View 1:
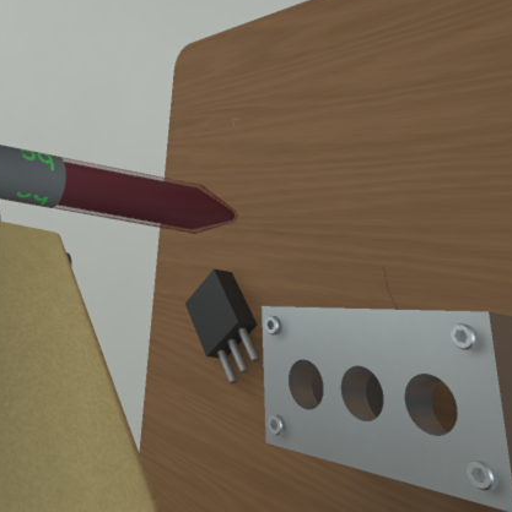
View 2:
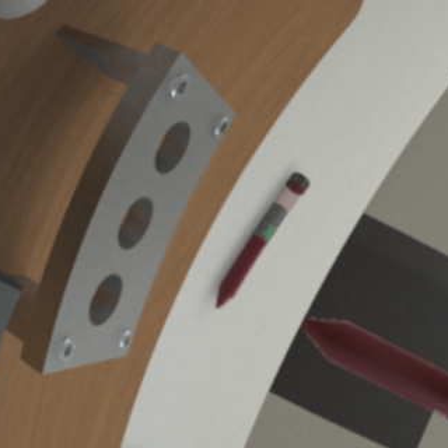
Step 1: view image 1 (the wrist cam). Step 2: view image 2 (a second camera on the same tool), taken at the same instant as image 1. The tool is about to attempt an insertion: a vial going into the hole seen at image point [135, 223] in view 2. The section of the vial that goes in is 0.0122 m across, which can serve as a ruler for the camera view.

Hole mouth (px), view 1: [361, 393]
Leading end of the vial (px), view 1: [233, 216]
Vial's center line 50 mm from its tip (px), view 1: [51, 181]
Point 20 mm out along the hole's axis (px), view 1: [294, 383]
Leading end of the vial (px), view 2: [304, 323]
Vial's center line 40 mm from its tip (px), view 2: [427, 385]
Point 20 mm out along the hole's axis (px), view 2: [200, 257]
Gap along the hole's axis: 42 mm
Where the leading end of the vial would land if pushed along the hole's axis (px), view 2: [187, 262]
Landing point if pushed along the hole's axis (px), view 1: [372, 243]

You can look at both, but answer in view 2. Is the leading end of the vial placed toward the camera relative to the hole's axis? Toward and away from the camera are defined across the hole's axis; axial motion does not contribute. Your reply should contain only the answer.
No

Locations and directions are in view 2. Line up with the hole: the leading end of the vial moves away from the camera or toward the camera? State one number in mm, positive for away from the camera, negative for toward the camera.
-38

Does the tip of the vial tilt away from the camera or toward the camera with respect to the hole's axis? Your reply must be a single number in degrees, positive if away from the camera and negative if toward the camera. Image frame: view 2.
0

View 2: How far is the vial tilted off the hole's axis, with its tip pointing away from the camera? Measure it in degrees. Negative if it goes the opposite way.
0

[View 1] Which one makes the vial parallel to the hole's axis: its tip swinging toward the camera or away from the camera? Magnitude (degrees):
Toward, 1 degree
